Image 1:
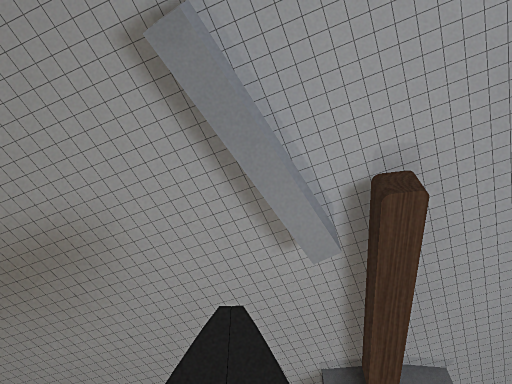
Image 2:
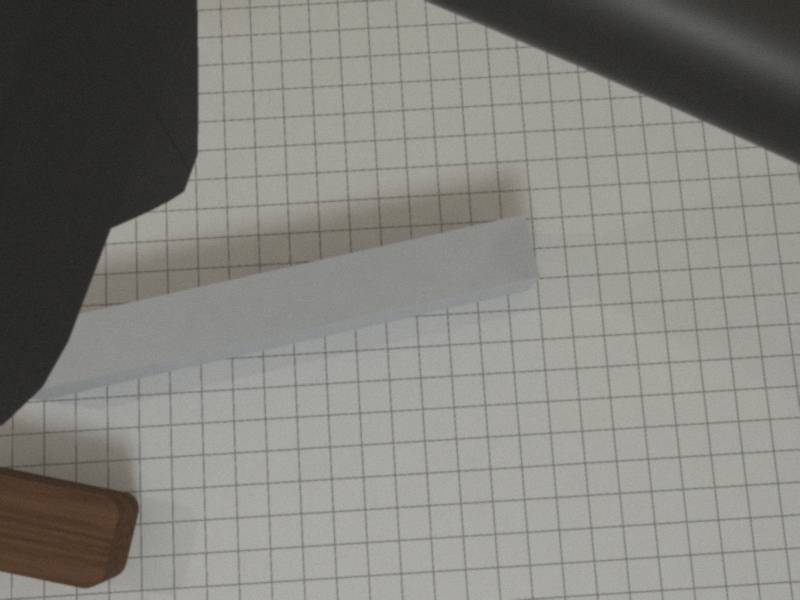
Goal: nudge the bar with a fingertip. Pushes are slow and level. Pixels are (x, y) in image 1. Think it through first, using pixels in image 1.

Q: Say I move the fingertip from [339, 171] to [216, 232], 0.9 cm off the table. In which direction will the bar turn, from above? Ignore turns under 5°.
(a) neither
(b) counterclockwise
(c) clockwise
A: Center of mass: [260, 152]
Looking along the push, its line passes 3.6 cm left of the center of mass.
Pushing on the left turns it clockwise.
Answer: c
